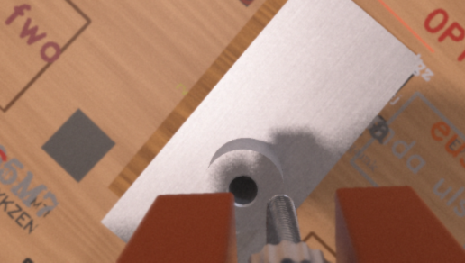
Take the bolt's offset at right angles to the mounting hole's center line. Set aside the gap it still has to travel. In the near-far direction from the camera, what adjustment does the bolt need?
Move it farther from the camera.
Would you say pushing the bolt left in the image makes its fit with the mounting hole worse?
No
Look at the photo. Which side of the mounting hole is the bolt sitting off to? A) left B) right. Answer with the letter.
B
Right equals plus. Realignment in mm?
-7 mm
